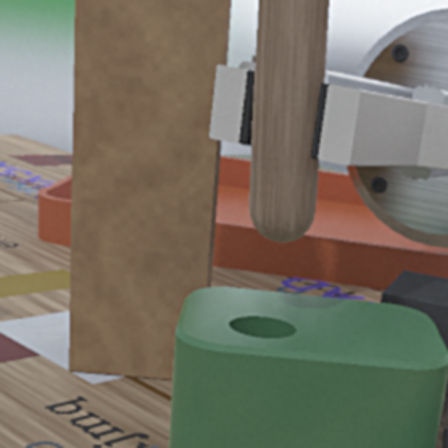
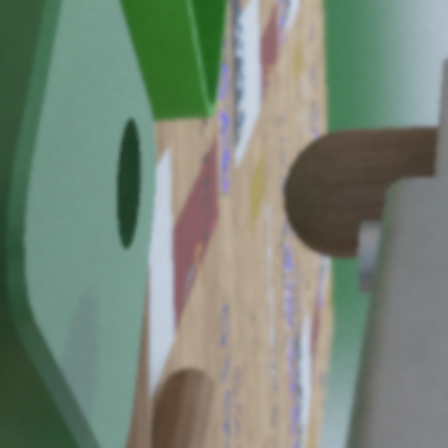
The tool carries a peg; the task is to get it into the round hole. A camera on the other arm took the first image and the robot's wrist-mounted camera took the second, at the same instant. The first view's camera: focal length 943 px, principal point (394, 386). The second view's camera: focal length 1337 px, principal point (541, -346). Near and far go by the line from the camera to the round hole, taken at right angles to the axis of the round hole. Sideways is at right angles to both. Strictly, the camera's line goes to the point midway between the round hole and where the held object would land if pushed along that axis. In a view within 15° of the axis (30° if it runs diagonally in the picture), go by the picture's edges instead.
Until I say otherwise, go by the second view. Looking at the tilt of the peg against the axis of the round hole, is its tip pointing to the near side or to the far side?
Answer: Near side
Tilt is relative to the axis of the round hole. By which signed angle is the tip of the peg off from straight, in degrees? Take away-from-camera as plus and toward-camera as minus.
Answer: -2°
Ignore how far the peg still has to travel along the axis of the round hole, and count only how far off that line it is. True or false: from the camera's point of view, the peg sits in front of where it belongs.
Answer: True
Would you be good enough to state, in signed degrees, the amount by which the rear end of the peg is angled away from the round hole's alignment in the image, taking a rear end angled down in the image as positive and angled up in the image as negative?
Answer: +2°
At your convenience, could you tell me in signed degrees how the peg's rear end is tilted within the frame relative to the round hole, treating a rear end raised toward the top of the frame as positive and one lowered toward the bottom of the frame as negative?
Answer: -2°
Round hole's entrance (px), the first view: (262, 326)
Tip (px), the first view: (280, 240)
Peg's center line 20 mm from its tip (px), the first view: (286, 133)
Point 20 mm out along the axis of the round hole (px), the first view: (272, 224)
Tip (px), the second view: (284, 195)
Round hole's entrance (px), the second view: (129, 182)
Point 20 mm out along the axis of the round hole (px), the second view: (322, 168)
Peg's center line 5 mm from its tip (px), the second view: (333, 193)
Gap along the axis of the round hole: 1.63 cm
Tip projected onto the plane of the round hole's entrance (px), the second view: (122, 208)
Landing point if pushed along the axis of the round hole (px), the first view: (272, 322)
